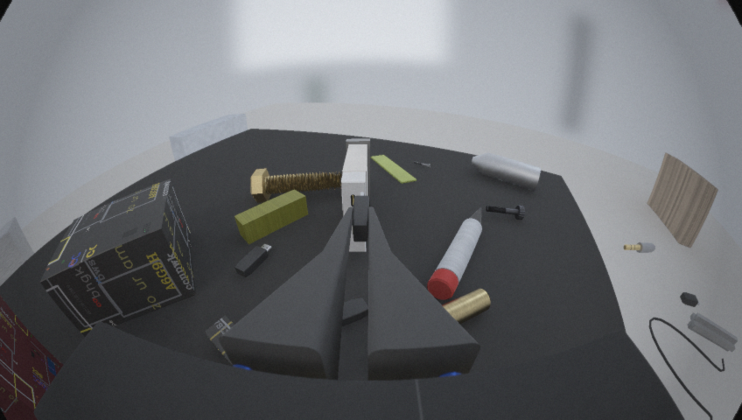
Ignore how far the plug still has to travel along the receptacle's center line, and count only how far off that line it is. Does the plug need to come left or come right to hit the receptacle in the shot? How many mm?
Left, 5 mm
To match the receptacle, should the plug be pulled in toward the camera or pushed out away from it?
Pushed out
